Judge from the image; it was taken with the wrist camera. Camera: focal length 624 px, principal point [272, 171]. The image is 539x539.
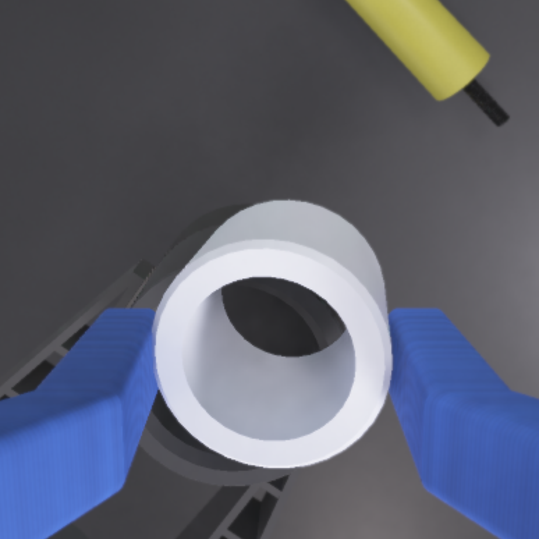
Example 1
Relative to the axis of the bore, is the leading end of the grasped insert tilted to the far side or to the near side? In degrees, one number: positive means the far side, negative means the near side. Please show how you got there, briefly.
Leading end at [288, 293]
20 mm back along its center line: [273, 339]
If it were straight, that would be at [287, 339]
The difference has a component of 1.7 px to the far side
At about 6.04 px/mm, that's 1.7 / 6.04 = 0.3 mm
Its rear end leans asin(0.3 / 20) = 1° that way, so its leading end points to the near side
Final answer: -1
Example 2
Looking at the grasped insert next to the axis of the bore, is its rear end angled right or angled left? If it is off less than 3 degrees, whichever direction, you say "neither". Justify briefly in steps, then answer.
Leading end at [288, 293]
20 mm back along its center line: [273, 339]
If it were straight, that would be at [287, 339]
The difference has a component of 13.3 px left
At about 6.42 px/mm, that's 13.3 / 6.42 = 2.1 mm
Its rear end leans asin(2.1 / 20) = 6° that way, so its leading end points right
Final answer: Left
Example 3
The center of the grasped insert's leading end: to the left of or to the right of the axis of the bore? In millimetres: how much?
9.0 mm right
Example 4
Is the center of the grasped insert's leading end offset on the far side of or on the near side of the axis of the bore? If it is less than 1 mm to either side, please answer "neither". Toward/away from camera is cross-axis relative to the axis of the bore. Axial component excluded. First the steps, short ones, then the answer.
Leading end at [288, 293], bore at [230, 377]
Gap along the axis ≈ 2.9 mm
Pushed straight in, it lands at [288, 287]
Its miss has a component of 96.2 px to the near side
Scale that way ≈ 4.84 px/mm
Offset = 96.2 / 4.84 = 19.9 mm
Final answer: Near side
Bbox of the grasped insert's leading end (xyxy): [195, 200, 384, 381]
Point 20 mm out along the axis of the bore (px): [218, 437]
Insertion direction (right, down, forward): [0.03, -0.17, 0.99]
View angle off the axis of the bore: 28 degrees
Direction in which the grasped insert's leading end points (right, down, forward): [0.13, -0.17, 0.98]
